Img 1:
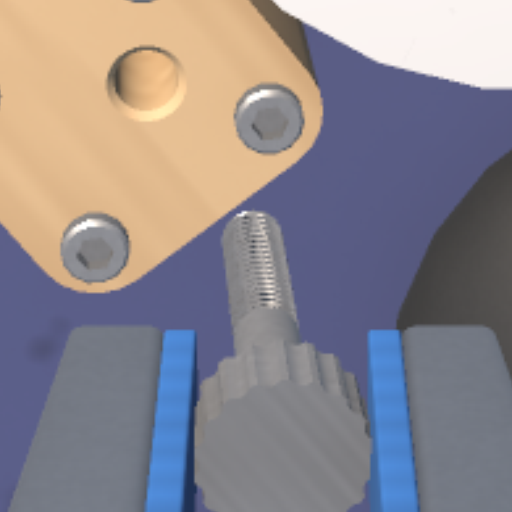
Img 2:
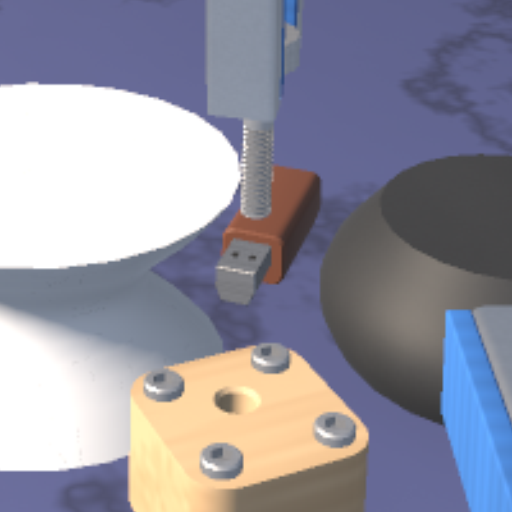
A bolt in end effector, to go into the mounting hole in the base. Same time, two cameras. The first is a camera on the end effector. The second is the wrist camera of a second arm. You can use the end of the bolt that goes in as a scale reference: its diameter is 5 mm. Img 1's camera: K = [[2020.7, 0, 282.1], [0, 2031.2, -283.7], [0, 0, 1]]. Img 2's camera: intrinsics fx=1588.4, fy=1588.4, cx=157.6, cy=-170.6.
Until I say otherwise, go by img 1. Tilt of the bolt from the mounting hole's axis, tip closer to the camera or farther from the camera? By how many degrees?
0°

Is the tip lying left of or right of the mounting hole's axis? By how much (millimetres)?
Right, 7.8 mm

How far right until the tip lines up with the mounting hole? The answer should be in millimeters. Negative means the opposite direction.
-7.8

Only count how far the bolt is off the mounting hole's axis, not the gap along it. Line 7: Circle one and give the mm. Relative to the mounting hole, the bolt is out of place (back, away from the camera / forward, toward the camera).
Back, away from the camera, 1.4 mm

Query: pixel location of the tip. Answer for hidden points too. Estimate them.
(252, 237)

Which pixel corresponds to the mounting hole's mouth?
(146, 83)

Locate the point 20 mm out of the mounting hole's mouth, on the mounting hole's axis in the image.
(151, 181)

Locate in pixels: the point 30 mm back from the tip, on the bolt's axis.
(284, 458)

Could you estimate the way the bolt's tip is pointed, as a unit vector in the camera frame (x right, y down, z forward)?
[-0.08, -0.23, 0.97]

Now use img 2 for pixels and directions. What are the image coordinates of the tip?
(255, 212)

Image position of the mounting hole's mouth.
(237, 399)

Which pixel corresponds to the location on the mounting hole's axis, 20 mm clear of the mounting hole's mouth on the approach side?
(240, 286)

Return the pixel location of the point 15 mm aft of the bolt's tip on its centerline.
(258, 124)

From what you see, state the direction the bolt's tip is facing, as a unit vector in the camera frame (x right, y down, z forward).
[-0.02, 0.97, 0.25]

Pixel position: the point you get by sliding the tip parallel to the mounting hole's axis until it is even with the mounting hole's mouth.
(250, 372)

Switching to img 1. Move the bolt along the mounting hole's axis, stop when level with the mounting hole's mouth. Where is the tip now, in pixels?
(230, 88)
